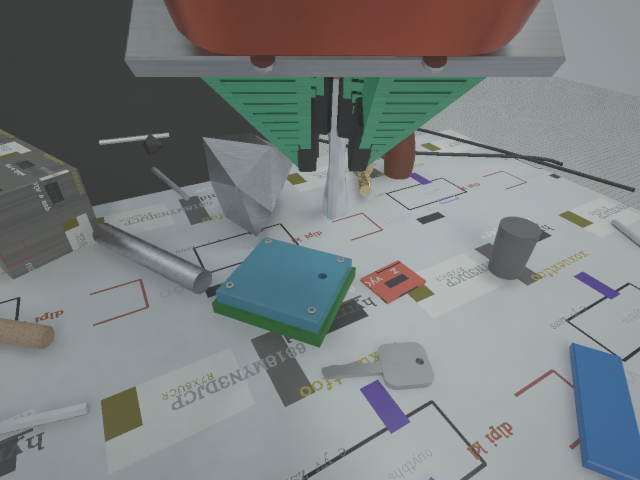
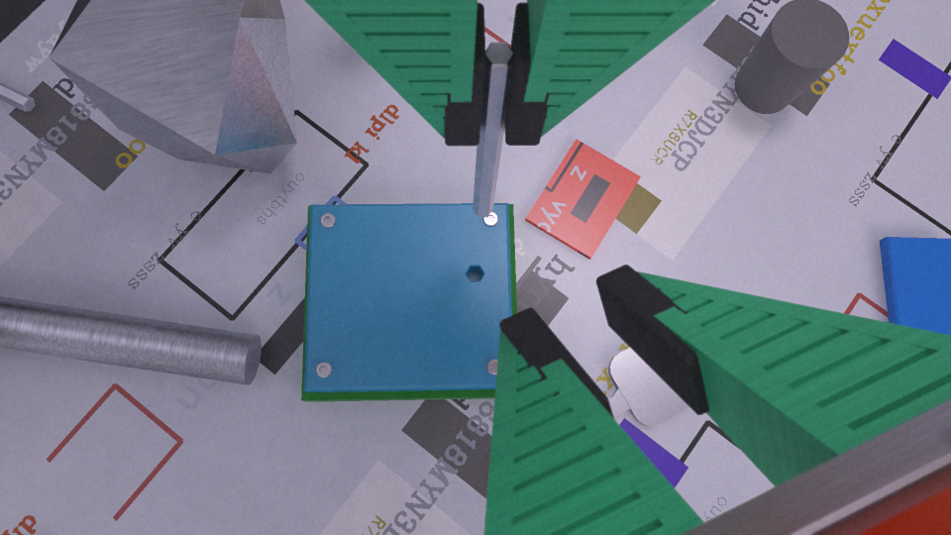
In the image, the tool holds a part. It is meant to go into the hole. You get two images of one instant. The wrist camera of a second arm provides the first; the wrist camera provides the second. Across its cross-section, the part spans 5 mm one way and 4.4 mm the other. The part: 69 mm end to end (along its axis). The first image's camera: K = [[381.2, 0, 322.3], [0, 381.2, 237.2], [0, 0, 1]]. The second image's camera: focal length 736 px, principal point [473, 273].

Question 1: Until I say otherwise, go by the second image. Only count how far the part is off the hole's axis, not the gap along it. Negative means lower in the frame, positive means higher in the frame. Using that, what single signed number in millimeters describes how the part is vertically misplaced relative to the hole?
+8.3 mm

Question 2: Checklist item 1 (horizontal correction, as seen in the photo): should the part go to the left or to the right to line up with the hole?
Left

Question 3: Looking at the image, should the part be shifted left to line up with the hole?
Yes

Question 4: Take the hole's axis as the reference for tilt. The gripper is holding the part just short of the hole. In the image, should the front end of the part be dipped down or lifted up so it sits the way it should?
up

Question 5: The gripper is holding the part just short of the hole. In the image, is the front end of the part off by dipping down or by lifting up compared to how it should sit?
down

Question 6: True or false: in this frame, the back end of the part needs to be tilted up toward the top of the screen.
False
